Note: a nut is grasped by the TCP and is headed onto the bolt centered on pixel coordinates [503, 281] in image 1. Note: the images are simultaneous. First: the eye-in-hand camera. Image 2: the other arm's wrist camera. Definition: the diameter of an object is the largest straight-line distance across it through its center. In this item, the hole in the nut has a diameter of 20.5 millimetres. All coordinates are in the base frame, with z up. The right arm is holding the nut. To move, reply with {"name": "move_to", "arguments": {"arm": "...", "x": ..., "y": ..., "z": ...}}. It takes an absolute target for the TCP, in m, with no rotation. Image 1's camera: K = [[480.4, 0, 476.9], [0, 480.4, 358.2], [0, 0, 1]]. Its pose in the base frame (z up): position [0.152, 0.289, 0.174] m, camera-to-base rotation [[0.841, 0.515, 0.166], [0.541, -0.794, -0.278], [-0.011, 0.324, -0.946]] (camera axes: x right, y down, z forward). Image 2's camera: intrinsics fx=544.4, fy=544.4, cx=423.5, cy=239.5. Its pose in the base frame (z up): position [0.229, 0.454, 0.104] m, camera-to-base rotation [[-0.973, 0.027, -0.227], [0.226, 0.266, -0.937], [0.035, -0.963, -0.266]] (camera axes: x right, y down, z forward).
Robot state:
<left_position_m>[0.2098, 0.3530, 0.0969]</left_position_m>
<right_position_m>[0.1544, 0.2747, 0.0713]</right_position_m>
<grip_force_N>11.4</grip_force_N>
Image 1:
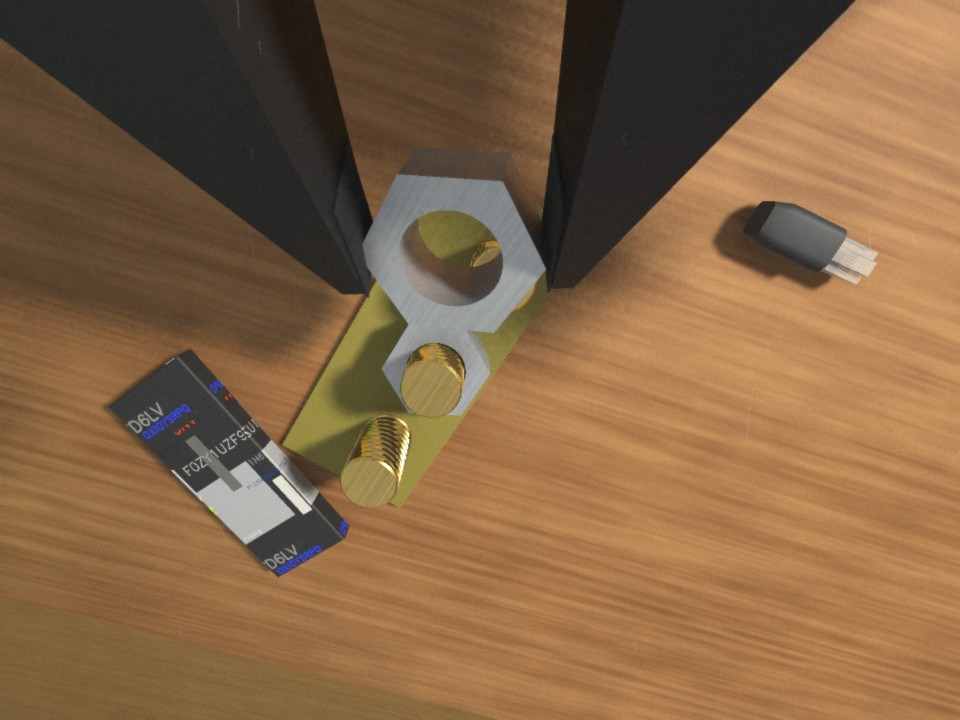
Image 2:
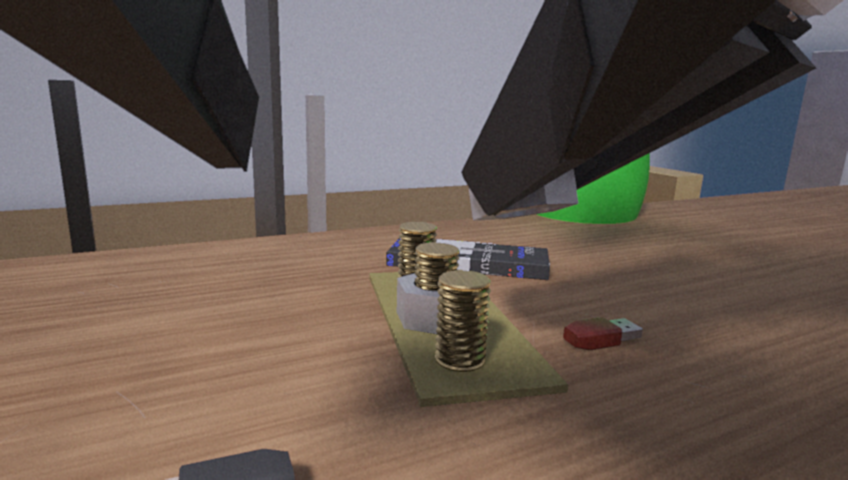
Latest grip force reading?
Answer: 11.4 N

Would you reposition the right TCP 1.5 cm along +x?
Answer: {"name": "move_to", "arguments": {"arm": "right", "x": 0.1694, "y": 0.2747, "z": 0.0713}}
